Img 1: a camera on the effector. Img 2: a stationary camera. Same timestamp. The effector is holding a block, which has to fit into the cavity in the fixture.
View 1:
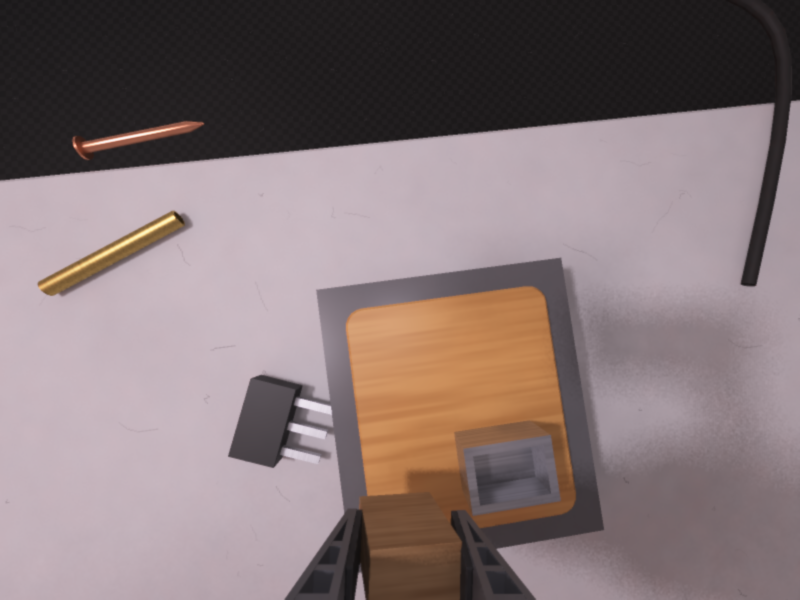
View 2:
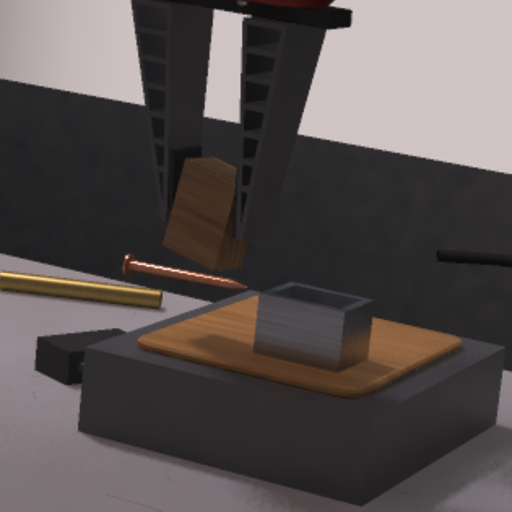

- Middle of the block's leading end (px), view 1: (394, 517)
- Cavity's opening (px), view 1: (512, 474)
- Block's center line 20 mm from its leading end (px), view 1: (406, 550)
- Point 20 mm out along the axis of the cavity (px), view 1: (532, 500)
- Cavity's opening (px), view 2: (317, 296)
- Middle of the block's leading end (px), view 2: (201, 256)
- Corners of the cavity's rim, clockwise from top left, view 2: (271, 293), (294, 284), (362, 299), (340, 308)
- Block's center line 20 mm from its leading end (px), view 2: (216, 203)
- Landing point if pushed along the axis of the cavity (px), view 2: (199, 274)
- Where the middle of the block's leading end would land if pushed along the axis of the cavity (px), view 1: (394, 508)
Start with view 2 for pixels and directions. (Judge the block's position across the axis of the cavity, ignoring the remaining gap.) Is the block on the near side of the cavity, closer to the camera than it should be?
No
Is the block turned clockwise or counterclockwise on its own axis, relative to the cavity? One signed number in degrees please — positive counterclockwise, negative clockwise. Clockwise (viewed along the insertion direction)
-10
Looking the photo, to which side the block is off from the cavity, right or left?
Left
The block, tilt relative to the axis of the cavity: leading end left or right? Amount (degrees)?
9° left
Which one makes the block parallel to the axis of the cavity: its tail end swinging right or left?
Left
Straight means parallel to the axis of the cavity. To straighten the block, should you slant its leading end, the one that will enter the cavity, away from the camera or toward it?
toward
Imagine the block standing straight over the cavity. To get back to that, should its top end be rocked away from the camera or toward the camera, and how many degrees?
Away from the camera, 5 degrees.
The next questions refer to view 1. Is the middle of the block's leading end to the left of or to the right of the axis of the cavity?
Left
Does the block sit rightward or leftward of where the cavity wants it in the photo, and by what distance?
Leftward, 44 mm
